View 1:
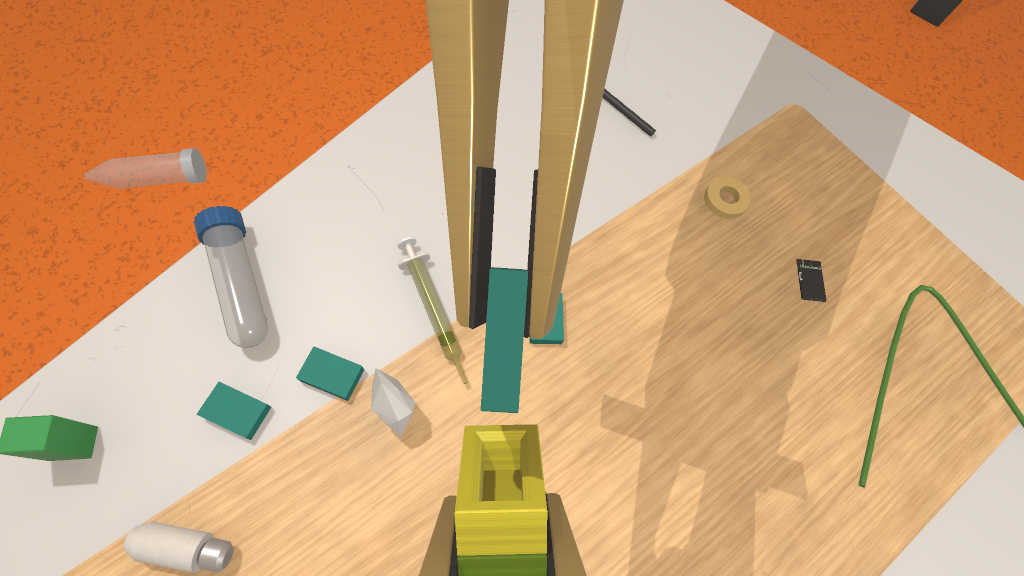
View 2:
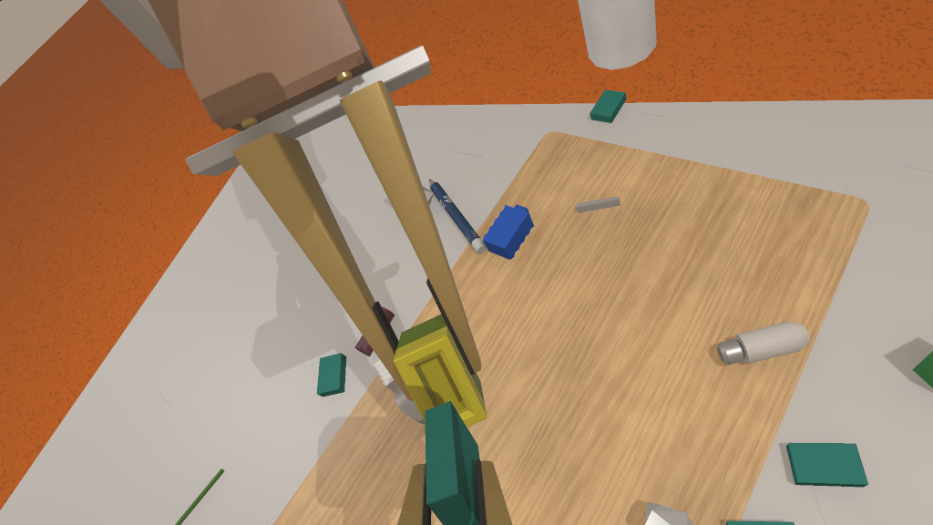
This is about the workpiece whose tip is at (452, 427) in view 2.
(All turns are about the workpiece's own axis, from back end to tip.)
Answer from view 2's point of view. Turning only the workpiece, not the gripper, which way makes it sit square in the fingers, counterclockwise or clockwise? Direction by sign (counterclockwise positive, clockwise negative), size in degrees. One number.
-22.6

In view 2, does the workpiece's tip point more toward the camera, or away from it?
away
